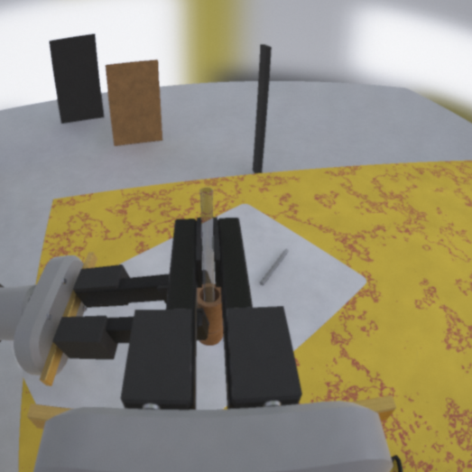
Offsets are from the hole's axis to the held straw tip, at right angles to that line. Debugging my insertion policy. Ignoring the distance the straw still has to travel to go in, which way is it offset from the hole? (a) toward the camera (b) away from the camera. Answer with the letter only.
a
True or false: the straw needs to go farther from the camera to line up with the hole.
True
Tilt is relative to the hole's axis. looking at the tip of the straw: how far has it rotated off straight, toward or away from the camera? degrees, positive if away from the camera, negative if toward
-6.4°
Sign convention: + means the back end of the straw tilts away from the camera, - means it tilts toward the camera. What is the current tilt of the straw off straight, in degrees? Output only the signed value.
+6.4
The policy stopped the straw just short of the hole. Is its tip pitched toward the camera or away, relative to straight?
Its tip is pitched toward the camera.
